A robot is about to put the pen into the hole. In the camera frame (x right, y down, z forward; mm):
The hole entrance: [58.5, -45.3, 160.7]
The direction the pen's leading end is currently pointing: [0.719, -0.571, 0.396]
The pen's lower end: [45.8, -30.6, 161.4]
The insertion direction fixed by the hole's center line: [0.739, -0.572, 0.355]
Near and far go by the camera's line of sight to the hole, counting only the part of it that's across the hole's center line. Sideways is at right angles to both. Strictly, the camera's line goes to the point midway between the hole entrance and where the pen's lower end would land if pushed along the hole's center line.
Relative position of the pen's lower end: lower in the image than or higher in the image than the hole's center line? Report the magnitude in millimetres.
Lower, 4 mm

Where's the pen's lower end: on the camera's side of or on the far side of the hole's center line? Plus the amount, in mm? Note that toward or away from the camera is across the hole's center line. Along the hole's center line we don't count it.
Far side, 7 mm

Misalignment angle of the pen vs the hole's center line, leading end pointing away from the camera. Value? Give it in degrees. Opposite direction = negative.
3
